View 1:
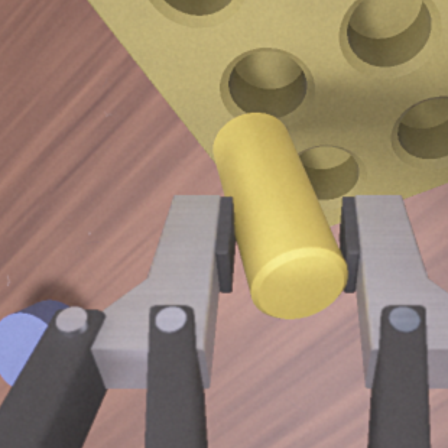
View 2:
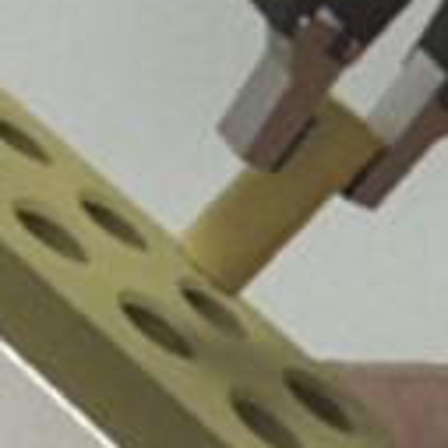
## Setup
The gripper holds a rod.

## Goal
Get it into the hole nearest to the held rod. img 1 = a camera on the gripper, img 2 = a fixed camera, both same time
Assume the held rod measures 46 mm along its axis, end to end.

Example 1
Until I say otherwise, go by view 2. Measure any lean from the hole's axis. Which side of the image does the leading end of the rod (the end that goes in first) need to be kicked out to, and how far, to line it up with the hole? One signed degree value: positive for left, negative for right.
-7°
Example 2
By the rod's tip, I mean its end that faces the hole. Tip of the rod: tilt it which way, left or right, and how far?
7° to the right
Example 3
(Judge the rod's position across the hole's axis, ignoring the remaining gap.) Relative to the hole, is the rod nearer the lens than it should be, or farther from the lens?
Nearer
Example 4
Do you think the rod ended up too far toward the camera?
Yes
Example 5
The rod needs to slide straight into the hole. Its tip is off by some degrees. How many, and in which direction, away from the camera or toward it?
12 degrees, toward the camera.
